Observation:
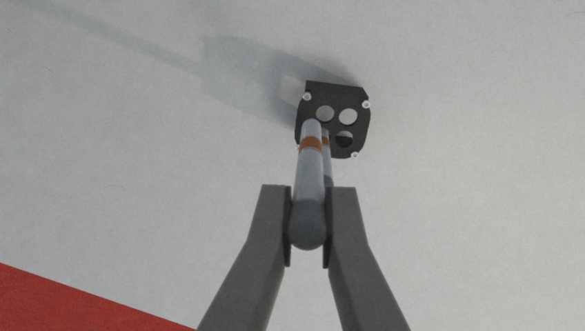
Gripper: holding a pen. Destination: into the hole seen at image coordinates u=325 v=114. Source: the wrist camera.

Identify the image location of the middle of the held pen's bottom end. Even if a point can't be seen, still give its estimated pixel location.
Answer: [311, 118]
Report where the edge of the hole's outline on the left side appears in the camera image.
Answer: [315, 115]
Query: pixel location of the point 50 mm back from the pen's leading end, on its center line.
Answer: [310, 146]
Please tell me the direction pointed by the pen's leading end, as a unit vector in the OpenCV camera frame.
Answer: [0.08, -0.39, 0.92]
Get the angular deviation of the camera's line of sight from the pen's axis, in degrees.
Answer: 15 deg
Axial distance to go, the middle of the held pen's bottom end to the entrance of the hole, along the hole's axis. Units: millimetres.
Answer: 34 mm
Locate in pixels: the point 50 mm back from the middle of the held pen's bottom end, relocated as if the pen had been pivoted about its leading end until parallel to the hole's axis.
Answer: [310, 150]
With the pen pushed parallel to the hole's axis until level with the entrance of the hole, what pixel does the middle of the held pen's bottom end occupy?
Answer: [312, 103]
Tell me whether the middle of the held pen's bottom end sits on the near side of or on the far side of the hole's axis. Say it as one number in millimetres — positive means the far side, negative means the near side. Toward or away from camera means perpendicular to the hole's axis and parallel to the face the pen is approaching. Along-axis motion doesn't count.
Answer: -9
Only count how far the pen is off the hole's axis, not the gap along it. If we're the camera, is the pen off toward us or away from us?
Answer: toward us
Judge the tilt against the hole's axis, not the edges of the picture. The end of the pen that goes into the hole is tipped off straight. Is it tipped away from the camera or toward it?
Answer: away
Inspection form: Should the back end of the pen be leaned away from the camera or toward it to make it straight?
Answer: The back end should be leaned 2° away from the camera.
